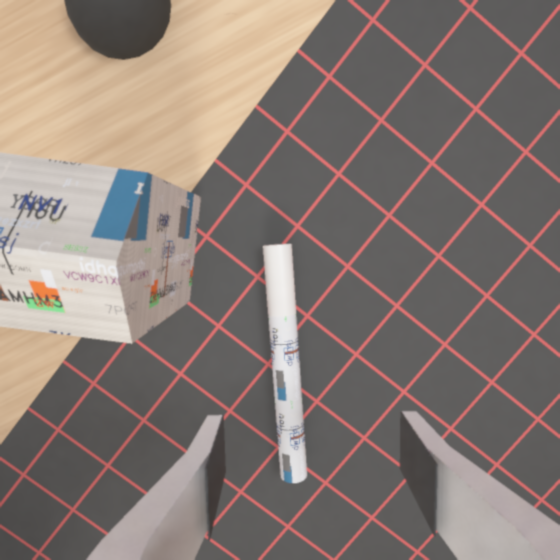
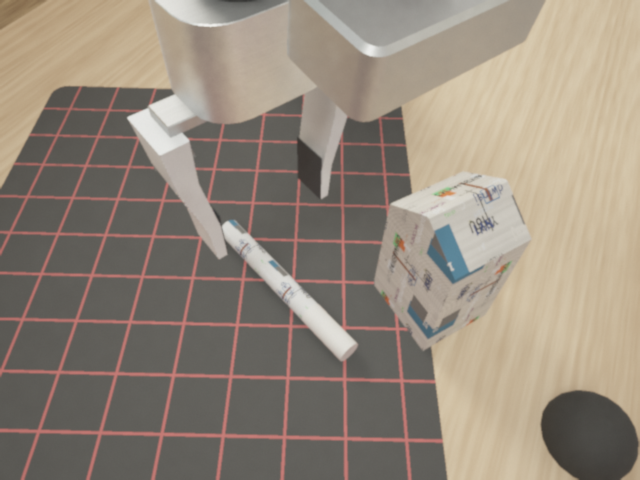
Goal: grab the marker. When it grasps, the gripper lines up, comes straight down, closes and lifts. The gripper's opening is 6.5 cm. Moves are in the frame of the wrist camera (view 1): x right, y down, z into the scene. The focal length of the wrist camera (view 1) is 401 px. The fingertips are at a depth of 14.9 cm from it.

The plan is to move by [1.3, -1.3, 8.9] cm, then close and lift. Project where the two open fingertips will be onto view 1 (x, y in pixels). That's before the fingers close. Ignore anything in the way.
[267, 360] and [376, 357]

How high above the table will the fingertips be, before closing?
0.6 cm

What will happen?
It's held firmly, and lifts cleanly.
